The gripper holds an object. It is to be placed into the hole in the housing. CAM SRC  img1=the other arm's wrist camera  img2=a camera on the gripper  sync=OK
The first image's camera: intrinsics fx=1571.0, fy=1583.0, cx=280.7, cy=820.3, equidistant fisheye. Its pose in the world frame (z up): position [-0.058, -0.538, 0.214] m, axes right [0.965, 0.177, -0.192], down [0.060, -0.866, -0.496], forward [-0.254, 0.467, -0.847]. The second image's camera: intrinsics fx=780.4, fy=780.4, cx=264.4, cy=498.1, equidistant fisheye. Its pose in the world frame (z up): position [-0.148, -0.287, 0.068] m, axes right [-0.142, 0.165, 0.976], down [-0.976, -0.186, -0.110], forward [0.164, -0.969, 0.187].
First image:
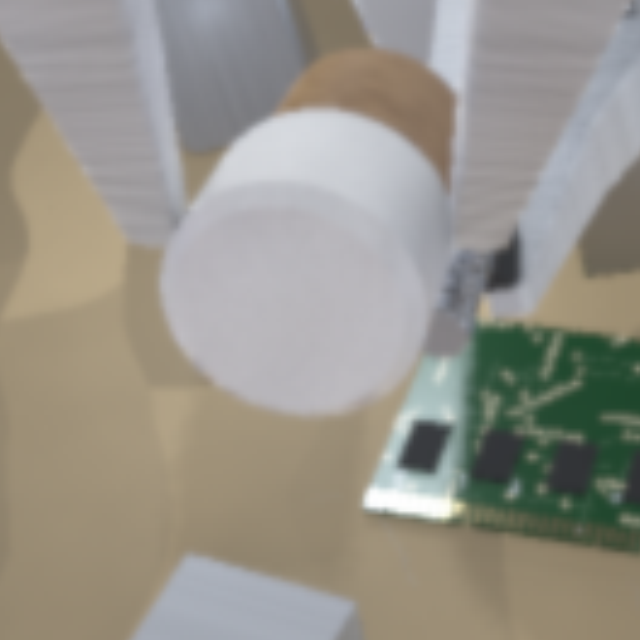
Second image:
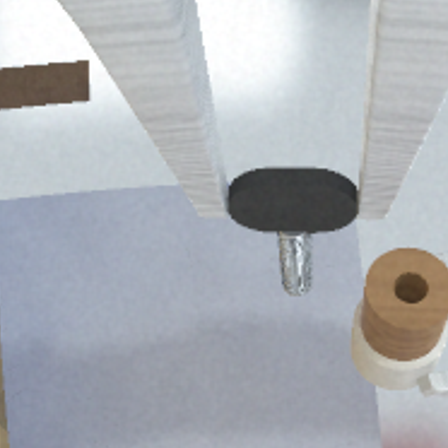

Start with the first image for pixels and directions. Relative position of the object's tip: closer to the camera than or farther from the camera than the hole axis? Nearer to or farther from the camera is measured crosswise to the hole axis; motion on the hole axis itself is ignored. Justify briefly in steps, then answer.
The first image: tip at (440, 335), hole at (375, 136)
The second image: tip at (297, 283), hole at (410, 287)
Let g be the gap along the axis, d the offset away from the first image's camera, and s the offset to the right in the first image
s ≈ 13.0 mm
In the first image it looks -14.9 mm out along the axis: 0.44 g - 0.89 d + 0.09 s = -14.9
In the second image it looks -21.6 mm across the axis (right is positive): -0.65 d - 0.76 s = -21.6
Solving: g = -0.1 mm, d = 18.0 mm
So: farther
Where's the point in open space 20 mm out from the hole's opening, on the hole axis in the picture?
(413, 62)
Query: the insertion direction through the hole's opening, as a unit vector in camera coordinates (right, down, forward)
[-0.25, 0.73, -0.64]
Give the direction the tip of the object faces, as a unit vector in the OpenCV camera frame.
[-0.25, 0.73, -0.64]
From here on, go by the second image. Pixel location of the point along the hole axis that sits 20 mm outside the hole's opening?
(423, 236)
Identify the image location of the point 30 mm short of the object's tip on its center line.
(292, 201)
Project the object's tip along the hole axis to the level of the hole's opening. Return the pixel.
(297, 283)
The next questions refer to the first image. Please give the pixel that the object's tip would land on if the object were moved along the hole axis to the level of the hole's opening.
(440, 336)
